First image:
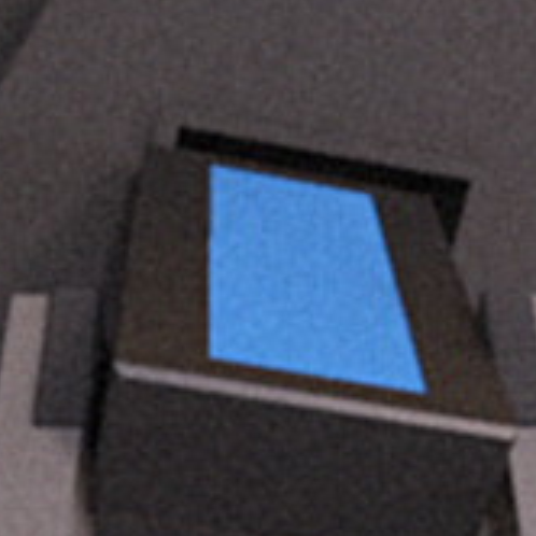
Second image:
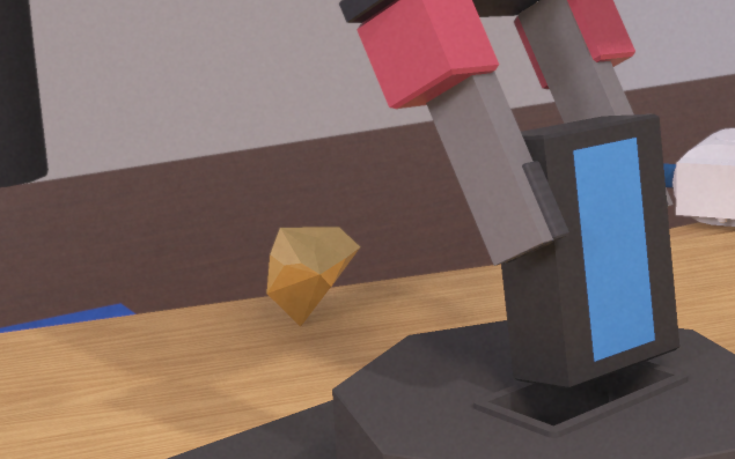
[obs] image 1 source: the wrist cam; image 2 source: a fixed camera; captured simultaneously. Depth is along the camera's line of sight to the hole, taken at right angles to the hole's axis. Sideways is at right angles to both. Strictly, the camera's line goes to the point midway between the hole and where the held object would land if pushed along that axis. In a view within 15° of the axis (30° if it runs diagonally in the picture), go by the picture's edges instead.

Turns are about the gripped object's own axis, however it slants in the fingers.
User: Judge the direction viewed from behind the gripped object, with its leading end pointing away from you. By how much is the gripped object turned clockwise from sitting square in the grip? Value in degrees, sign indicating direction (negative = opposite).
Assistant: 12
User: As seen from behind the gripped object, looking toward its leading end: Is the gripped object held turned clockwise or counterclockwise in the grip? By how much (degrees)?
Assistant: 12° clockwise
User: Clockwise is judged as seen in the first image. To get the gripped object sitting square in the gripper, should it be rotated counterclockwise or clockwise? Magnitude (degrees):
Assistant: 12° counterclockwise
